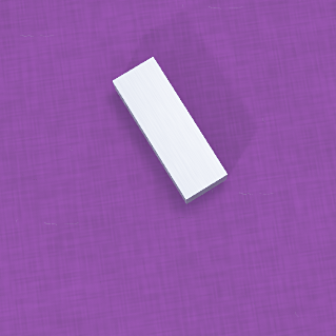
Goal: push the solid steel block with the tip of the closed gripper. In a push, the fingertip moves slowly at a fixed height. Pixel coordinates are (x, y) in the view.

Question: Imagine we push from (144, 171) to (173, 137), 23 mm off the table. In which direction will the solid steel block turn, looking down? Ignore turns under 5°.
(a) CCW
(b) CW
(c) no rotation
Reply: a
